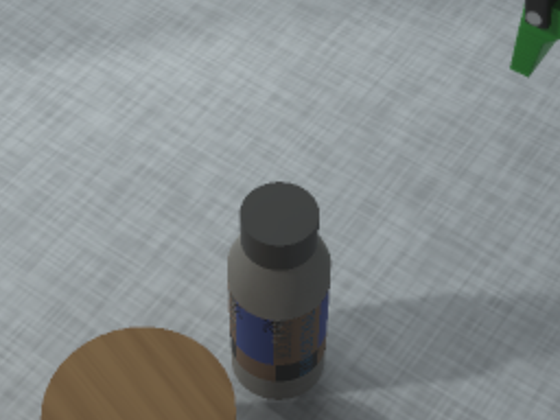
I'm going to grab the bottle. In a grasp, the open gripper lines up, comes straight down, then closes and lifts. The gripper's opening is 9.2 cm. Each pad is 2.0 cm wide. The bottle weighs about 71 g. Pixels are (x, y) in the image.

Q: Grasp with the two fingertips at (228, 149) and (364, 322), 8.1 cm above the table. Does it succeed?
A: Yes.
